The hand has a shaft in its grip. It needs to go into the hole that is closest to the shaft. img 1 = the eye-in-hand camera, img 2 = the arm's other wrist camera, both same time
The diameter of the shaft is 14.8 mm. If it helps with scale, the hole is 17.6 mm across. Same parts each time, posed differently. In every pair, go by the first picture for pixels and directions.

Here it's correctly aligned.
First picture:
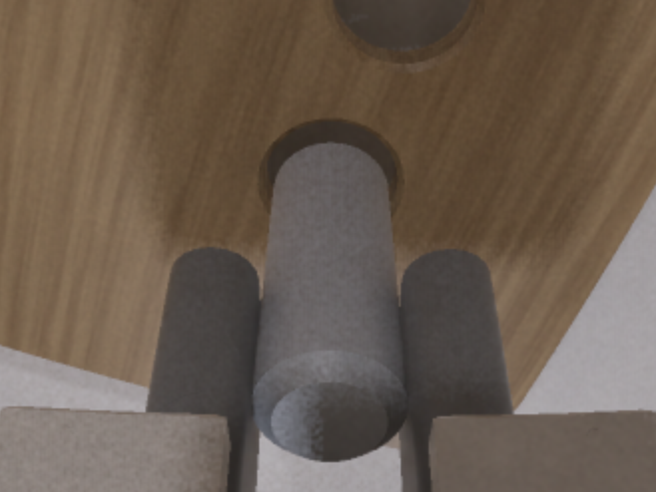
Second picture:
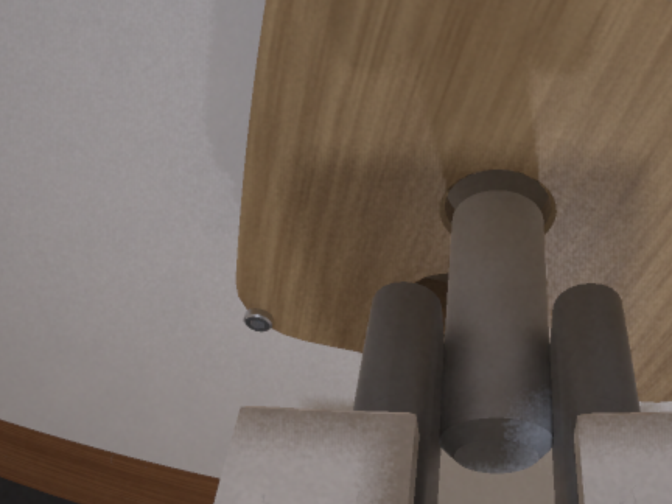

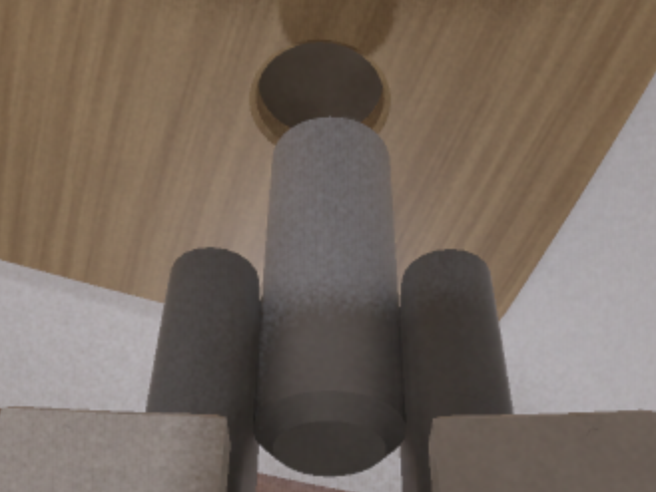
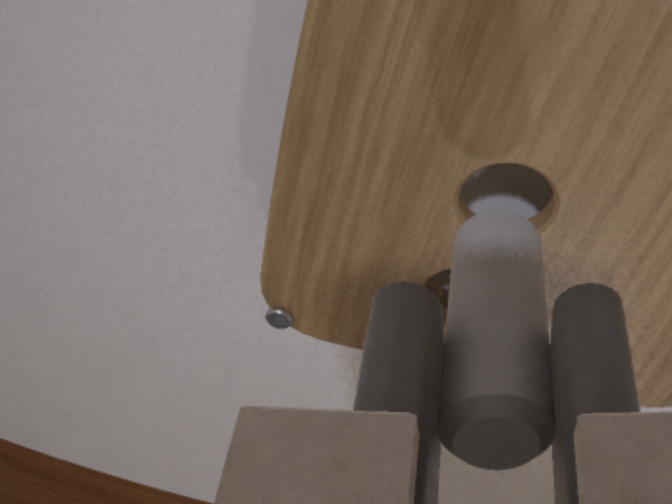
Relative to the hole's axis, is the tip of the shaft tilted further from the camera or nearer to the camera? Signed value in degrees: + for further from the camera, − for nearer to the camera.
-6

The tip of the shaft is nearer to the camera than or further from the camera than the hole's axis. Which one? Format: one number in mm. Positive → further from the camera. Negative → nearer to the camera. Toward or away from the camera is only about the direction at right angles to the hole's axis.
1.0

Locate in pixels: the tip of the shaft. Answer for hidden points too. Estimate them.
(331,152)

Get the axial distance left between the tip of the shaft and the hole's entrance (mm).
10.6 mm
